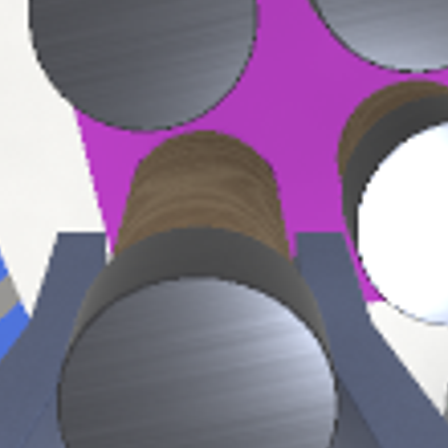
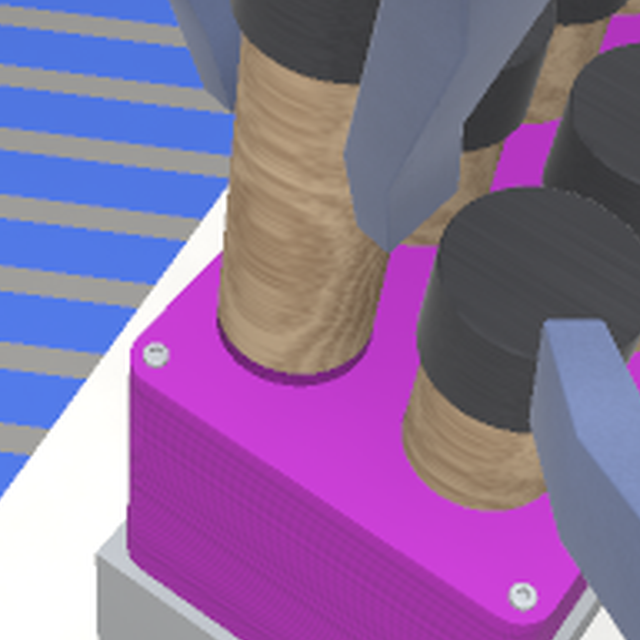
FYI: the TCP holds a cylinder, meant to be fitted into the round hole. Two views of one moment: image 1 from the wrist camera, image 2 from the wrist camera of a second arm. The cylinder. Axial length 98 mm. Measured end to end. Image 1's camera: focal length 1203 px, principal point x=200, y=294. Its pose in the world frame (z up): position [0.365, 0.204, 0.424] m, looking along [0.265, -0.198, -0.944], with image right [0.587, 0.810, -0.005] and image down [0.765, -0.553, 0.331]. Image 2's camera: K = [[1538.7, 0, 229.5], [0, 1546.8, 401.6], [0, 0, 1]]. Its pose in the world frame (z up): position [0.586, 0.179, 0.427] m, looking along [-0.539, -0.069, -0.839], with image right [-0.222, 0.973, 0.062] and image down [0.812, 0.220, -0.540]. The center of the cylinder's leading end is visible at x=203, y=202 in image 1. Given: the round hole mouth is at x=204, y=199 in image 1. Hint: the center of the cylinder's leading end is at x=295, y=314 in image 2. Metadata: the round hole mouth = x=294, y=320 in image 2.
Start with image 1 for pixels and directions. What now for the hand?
It's lined up and straight, so guide it straight in.
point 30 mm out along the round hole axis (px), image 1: x=203, y=243
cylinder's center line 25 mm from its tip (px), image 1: x=202, y=238
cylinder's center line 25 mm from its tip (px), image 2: x=309, y=229
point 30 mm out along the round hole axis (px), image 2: x=311, y=218
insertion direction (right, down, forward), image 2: [-0.06, 0.54, 0.84]
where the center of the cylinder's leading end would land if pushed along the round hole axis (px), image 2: x=294, y=320
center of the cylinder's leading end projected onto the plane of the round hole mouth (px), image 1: x=203, y=200
